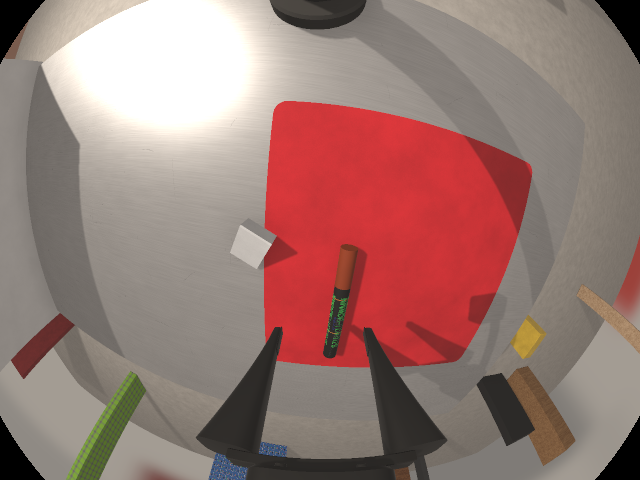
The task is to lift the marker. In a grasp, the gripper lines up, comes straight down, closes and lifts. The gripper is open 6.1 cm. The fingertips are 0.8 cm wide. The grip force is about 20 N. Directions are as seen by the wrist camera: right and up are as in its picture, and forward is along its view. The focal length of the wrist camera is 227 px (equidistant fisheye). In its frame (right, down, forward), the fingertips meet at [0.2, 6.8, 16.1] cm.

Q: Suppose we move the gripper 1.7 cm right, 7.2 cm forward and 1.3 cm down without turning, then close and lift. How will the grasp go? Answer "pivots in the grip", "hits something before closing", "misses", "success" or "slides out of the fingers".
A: success

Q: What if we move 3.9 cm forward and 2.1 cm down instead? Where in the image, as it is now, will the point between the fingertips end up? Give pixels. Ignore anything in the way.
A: [322, 335]

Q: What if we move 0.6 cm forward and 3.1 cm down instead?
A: [322, 361]

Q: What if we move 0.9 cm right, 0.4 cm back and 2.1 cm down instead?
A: [334, 357]

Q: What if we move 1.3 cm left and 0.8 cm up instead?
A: [306, 320]

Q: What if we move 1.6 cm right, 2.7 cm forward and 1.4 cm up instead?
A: [341, 303]

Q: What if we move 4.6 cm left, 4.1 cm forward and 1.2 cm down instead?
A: [273, 324]

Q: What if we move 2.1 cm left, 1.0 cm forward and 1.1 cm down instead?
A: [296, 337]

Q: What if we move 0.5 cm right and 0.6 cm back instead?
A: [329, 334]
